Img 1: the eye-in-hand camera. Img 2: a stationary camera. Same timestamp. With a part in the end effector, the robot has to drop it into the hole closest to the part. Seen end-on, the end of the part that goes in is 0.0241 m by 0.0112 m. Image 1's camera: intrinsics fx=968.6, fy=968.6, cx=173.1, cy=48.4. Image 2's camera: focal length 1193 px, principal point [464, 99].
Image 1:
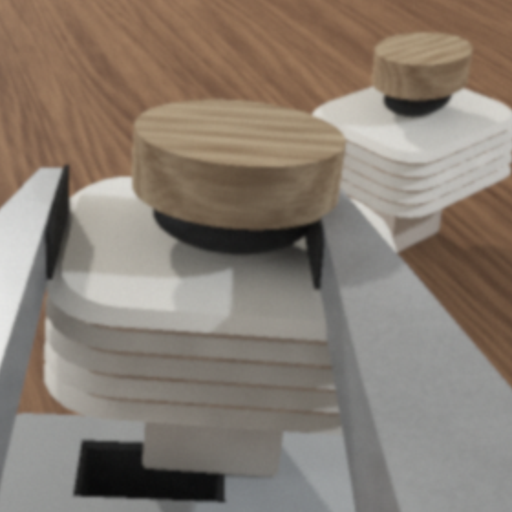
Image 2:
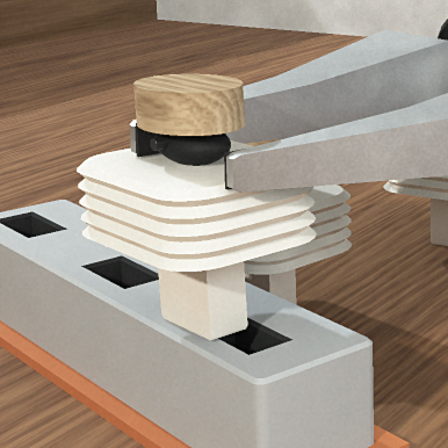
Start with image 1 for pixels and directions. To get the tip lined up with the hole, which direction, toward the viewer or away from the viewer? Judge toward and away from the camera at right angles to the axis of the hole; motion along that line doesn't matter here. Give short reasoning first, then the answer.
Image 1: tip at [209, 450], hole at [150, 470]
Image 2: tip at [204, 323], hole at [241, 332]
Let g be the gap along the axis, d the offset away from image 1's camera, and s the offset to the right in image 1
s ≈ 10.5 mm
In image 1 it looks 3.4 mm out along the axis: 0.72 g + 0.69 d - 0.03 s = 3.4
In image 2 it looks 3.0 mm out along the axis: 0.92 g - 0.21 d + 0.33 s = 3.0
Solving: g = 0.6 mm, d = 4.8 mm
Final answer: toward
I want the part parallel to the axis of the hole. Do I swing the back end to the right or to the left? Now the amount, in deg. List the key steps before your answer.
Tip at [209, 450]
50 mm back along its center line: [232, 210]
If it were straight, that would be at [220, 210]
The difference has a component of 11.7 px to the right
At about 6.07 px/mm, that's 11.7 / 6.07 = 1.9 mm
Its back end leans asin(1.9 / 50) = 2° that way, so its tip points to the left
Final answer: 2° left
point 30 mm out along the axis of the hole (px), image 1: [153, 329]
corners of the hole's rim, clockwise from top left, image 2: [197, 325], [234, 313], [287, 339], [250, 352]
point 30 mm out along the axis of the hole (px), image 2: [237, 222]
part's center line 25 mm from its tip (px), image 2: [198, 232]
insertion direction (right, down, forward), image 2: [0.00, 0.98, 0.21]
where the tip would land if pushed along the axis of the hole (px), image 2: [204, 325]
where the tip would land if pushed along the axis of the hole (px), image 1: [209, 452]
